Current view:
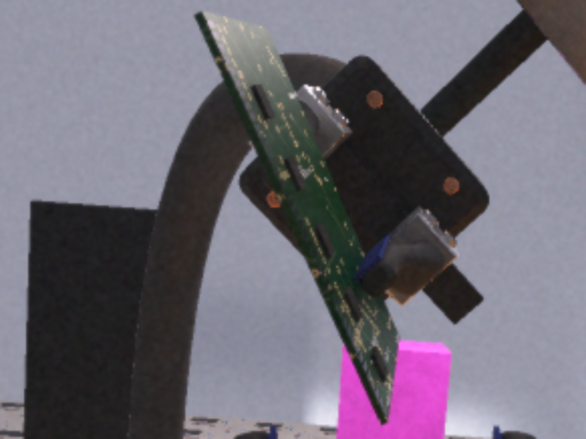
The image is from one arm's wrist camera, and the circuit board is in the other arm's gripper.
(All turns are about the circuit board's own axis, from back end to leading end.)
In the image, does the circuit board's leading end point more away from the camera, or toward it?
toward

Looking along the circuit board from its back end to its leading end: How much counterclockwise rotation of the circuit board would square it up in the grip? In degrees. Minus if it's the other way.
-21
